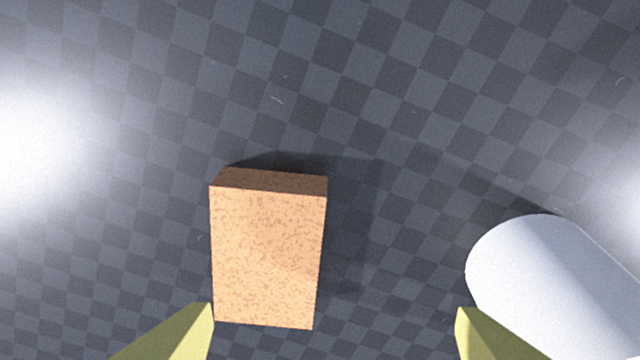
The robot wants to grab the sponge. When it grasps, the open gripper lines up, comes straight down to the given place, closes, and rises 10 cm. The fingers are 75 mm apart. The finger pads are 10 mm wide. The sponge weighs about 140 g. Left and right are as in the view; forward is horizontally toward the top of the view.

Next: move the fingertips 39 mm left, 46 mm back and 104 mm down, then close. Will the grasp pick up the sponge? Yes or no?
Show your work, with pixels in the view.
Open fingertips: (208, 242) and (329, 243)
Their height above the table: 19 mm
Way in: clear.
The fingers overlap it by 9 mm from their tips.
Width at the pads: 66 mm
Once gripped, the pads press on it about 5° from head-on.
Weight: about 140 g
Center of mass: (269, 250), 10 mm horizontally from the middle of where it's gripped
The pads can hold that.
Answer: Yes

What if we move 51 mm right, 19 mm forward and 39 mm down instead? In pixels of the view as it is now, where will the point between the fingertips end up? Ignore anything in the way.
(469, 202)
